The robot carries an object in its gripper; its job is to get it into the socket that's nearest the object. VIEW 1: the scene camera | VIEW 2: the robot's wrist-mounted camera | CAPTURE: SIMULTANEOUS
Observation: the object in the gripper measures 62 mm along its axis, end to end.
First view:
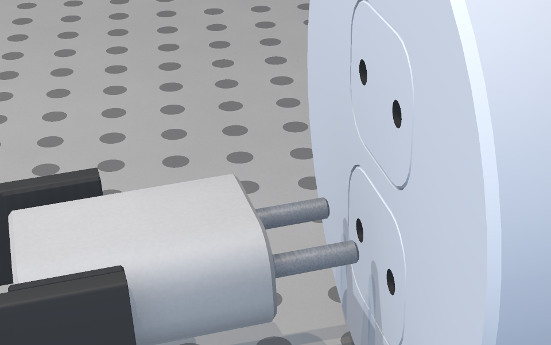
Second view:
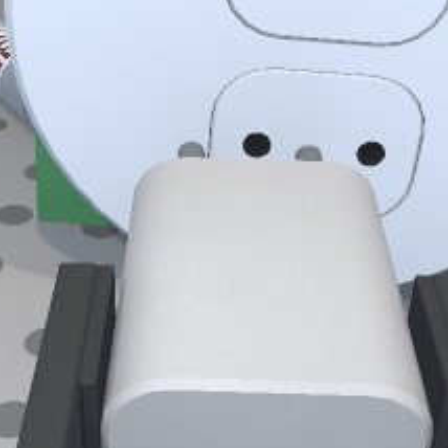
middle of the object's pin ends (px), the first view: (341, 228)
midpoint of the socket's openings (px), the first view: (374, 255)
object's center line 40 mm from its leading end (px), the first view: (137, 265)
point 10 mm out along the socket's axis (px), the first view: (323, 262)
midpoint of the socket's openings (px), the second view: (313, 149)
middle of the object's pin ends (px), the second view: (249, 153)
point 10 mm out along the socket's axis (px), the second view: (318, 180)
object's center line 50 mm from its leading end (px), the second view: (261, 372)
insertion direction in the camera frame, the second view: [0.04, -0.50, 0.86]
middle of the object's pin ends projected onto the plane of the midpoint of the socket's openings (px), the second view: (249, 143)
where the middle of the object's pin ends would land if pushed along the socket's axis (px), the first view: (357, 226)
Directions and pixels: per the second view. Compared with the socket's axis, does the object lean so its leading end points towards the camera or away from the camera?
towards
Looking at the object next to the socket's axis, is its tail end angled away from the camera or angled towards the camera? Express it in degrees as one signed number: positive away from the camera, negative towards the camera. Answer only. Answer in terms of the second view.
2
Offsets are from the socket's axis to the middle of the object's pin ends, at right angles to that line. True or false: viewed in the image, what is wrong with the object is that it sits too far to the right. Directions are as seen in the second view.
False
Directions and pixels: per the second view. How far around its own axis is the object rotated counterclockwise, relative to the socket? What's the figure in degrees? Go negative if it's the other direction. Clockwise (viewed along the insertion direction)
2
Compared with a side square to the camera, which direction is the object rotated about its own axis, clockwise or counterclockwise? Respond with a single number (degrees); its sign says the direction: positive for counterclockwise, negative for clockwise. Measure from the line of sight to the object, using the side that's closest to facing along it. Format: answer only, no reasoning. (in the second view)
-6
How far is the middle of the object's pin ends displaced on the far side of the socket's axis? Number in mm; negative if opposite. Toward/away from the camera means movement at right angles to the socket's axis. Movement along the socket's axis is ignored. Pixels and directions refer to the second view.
-2.2
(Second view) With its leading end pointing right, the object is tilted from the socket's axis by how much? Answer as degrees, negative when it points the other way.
-1
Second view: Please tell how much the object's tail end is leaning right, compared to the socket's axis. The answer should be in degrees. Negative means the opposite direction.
1
